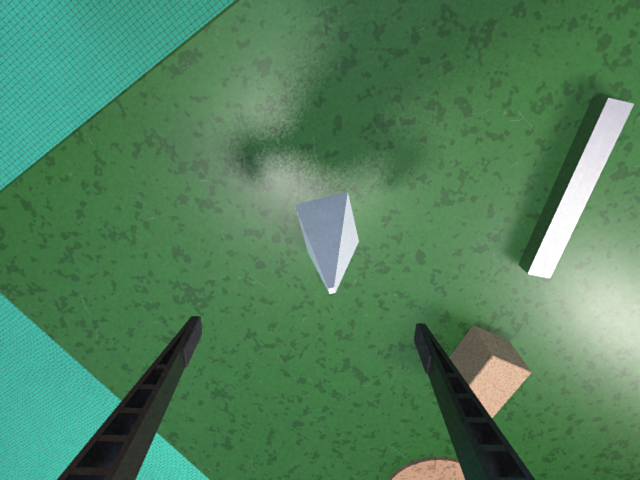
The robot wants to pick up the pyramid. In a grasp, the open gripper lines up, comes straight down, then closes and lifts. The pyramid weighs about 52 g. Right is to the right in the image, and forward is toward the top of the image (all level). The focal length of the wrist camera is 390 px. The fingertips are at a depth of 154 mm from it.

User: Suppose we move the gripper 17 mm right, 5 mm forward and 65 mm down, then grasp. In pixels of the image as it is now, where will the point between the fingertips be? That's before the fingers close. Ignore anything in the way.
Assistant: [341, 249]

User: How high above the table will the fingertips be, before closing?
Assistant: 80 mm

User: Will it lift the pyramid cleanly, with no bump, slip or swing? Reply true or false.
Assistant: false

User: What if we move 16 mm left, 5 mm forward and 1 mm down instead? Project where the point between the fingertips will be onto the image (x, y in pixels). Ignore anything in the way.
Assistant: [267, 317]

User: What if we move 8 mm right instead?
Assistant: [329, 328]
